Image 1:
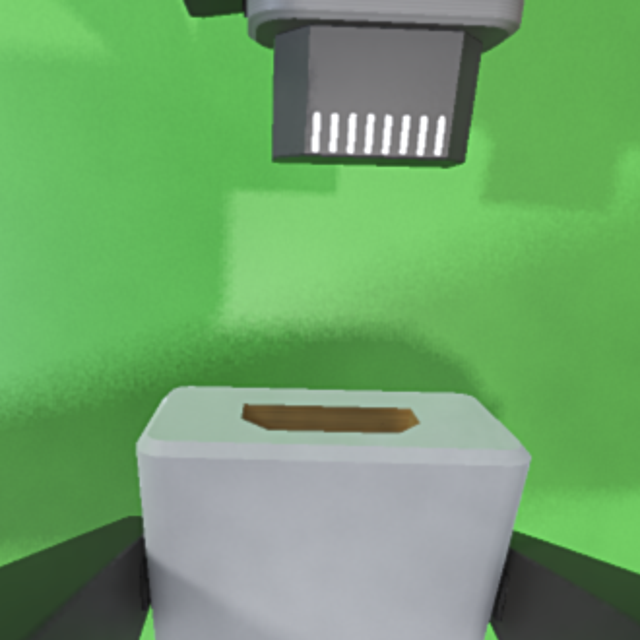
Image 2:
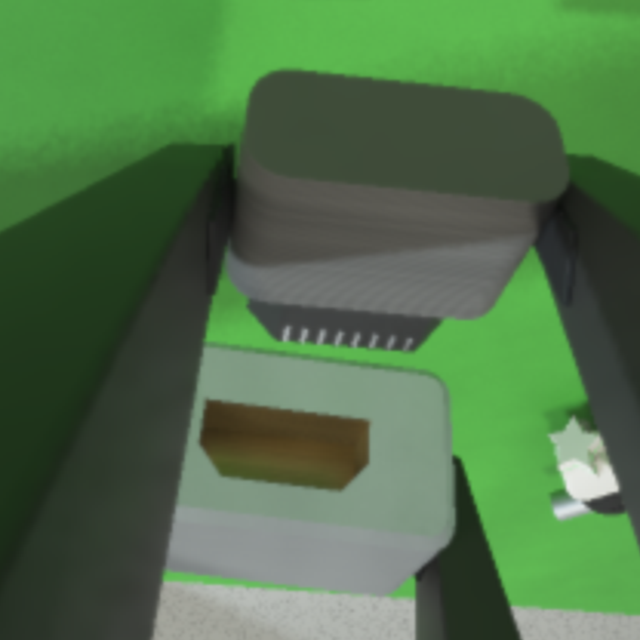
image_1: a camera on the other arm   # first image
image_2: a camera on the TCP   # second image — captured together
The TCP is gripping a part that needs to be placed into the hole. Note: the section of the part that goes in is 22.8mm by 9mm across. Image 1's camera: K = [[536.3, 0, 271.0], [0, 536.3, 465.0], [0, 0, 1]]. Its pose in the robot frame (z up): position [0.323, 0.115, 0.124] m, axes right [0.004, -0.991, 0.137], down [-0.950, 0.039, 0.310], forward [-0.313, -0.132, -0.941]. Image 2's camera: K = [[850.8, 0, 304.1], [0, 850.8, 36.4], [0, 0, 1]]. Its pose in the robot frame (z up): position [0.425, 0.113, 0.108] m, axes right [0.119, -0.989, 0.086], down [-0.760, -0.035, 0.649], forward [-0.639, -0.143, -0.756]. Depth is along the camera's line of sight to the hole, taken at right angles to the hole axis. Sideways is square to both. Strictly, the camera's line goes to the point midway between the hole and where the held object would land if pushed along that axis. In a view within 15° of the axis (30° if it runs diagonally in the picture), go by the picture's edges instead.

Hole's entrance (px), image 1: (330, 418)
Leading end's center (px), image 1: (368, 162)
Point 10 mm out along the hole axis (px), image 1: (335, 343)
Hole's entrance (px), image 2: (284, 445)
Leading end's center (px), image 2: (344, 310)
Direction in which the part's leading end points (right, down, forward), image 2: [-0.13, 0.69, 0.71]
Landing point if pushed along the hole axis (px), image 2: (309, 400)
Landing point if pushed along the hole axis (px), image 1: (346, 402)
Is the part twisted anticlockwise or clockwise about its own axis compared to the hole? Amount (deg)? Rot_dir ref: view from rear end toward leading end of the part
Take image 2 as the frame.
Anticlockwise, 2.7 degrees
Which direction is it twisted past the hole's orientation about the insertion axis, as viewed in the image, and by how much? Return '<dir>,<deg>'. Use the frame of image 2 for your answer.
counterclockwise,2.7
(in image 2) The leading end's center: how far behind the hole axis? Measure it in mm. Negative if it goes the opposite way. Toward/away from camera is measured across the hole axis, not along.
7
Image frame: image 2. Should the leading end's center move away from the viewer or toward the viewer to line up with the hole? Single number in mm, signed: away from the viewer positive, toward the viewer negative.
-7
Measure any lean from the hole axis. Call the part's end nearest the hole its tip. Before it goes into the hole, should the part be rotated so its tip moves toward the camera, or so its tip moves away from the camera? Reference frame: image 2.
It should be rotated so its tip moves away from the camera.
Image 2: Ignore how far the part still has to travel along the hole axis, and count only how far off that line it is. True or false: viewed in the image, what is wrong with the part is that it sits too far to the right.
True
